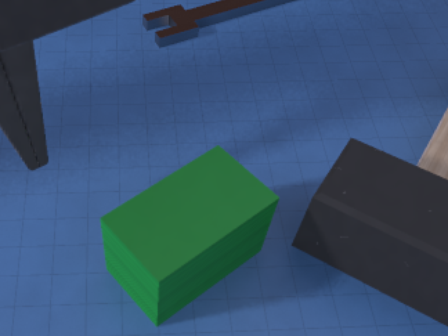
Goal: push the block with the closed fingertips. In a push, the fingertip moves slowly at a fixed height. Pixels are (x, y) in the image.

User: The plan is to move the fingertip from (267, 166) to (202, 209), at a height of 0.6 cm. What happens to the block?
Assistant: It slides, and turns counterclockwise by about 10° (seen from above).

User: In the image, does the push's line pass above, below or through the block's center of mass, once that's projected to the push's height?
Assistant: Above it

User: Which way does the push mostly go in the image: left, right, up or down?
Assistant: left
